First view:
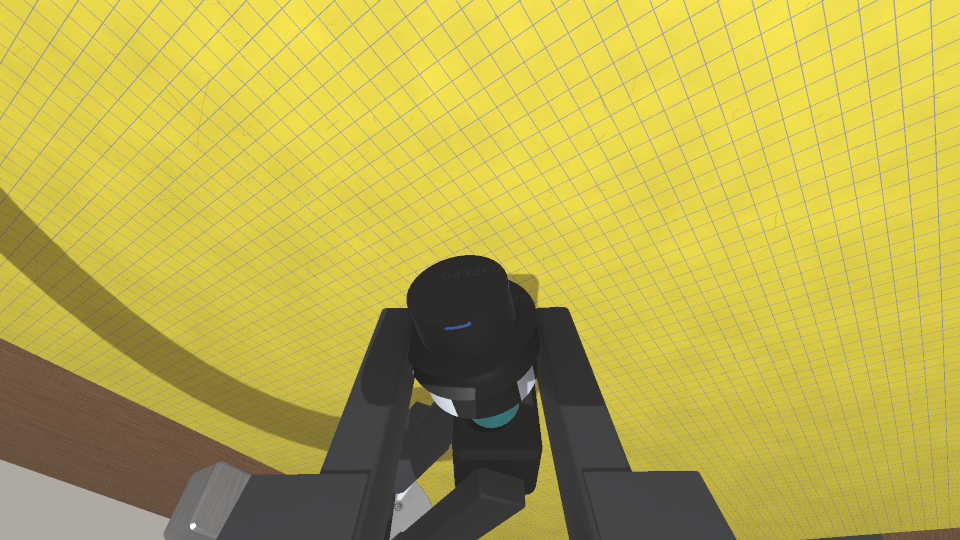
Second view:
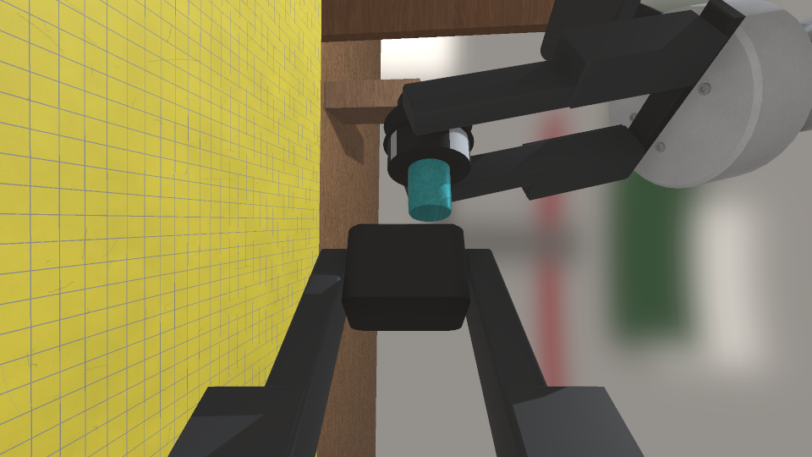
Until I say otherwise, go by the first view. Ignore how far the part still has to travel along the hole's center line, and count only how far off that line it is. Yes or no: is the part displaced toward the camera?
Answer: Yes

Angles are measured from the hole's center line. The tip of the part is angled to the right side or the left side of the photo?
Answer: It is angled to the right side.

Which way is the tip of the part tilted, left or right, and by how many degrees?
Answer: Right, 12 degrees

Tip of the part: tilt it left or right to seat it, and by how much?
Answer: Left by 12°

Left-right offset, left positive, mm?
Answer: -2.0 mm

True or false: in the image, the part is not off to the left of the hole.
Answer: True

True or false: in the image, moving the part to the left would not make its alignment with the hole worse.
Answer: True
